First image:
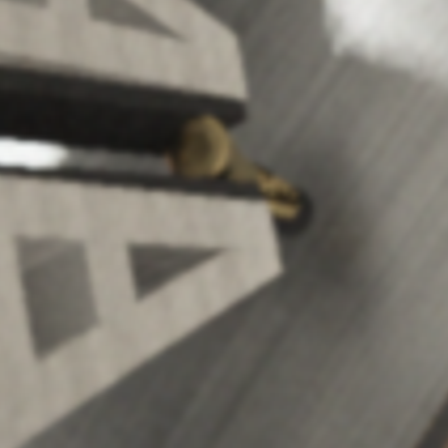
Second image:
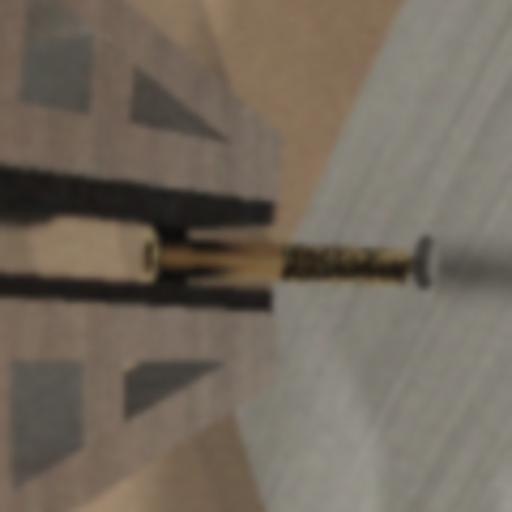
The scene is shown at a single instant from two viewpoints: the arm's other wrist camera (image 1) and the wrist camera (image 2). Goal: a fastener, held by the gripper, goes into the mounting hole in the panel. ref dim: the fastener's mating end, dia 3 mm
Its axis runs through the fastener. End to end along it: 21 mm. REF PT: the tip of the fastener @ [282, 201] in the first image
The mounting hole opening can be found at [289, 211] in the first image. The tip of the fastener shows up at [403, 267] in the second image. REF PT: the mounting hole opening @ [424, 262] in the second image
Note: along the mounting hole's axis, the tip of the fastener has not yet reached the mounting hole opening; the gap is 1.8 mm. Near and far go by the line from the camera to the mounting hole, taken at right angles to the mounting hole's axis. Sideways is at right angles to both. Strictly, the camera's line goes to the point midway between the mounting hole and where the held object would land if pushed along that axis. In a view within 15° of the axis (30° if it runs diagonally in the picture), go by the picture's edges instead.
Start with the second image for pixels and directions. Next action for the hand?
It's lined up and straight, so slide it straight in.
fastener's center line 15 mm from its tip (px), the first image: [223, 165]
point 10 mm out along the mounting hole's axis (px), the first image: [252, 189]
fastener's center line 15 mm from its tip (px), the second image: [224, 260]
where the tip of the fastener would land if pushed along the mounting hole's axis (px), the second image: [424, 268]
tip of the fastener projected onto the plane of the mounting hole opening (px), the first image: [289, 205]
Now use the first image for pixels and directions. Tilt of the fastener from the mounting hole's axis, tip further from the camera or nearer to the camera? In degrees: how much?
0°
